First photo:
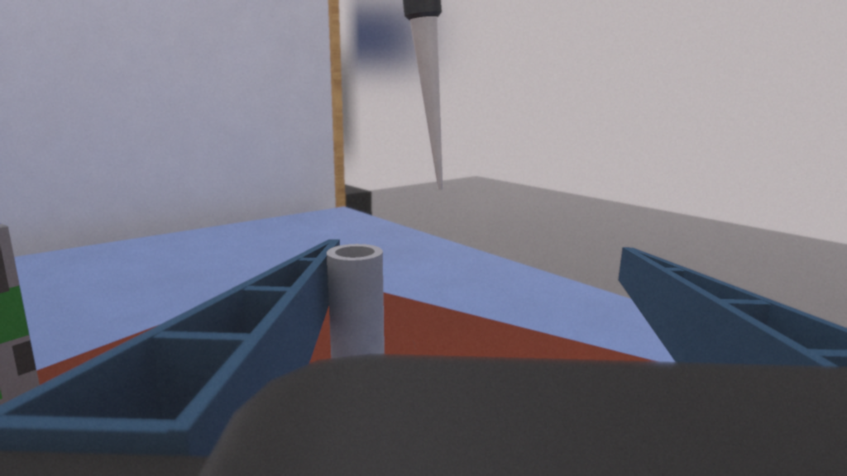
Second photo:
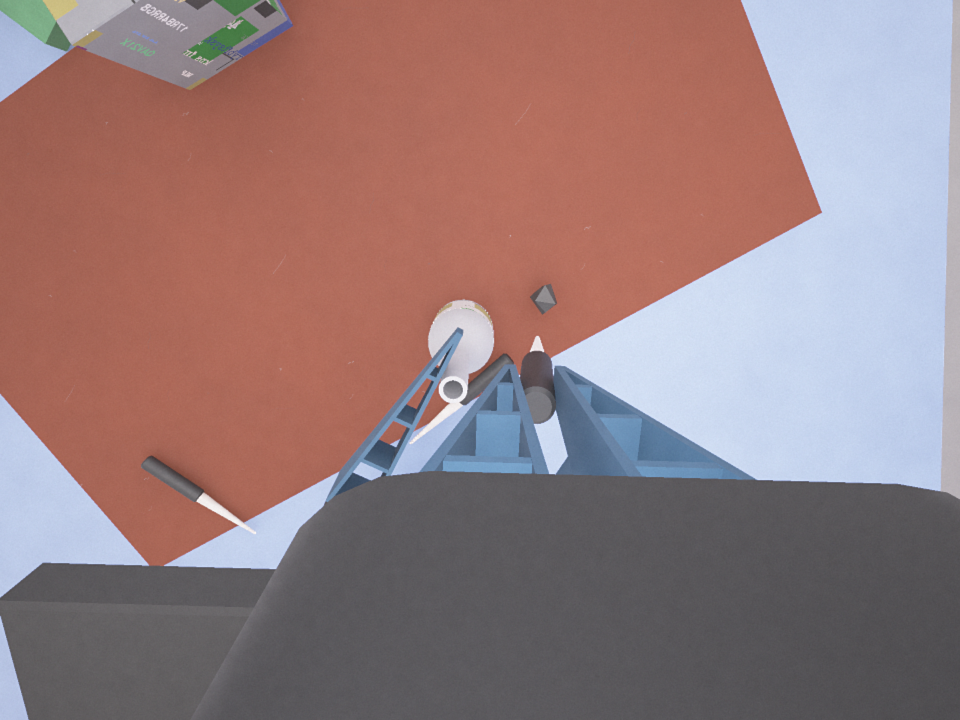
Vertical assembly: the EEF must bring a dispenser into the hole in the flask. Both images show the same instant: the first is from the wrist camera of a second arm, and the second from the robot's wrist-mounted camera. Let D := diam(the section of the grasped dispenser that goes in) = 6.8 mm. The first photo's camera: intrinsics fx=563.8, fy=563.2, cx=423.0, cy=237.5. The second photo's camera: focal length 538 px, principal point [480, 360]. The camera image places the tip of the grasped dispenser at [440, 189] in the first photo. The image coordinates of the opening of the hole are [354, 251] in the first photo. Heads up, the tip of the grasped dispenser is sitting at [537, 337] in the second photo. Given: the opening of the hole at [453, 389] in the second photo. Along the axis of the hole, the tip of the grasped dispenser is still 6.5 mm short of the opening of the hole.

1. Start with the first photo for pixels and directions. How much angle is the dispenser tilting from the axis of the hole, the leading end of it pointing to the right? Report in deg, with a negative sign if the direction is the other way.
6
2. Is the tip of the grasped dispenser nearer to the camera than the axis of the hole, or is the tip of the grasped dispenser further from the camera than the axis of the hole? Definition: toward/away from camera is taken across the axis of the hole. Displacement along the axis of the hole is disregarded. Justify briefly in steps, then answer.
The first photo: leading end at [440, 189], hole at [354, 251]
The second photo: leading end at [537, 337], hole at [453, 389]
Let g be the gap along the axis, d the offset away from the first photo's camera, and s the offset to the right in the first photo
s ≈ 20.0 mm
In the first photo it looks 16.0 mm out along the axis: 0.96 g + 0.29 d - 0.03 s = 16.0
In the second photo it looks -24.9 mm out along the axis: 0.34 g - 0.91 d + 0.25 s = -24.9
Solving: g = 6.6 mm, d = 35.3 mm
=> Further
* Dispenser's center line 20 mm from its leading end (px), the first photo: [432, 113]
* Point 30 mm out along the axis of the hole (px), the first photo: [350, 103]
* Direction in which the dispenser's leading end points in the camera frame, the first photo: [0.11, 0.96, 0.27]
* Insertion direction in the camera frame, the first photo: [-0.01, 0.96, 0.27]
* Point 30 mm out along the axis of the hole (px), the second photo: [448, 418]
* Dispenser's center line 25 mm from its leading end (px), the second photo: [537, 351]
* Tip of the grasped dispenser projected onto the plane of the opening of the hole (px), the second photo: [535, 333]
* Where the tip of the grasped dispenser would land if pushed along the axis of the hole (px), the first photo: [440, 213]
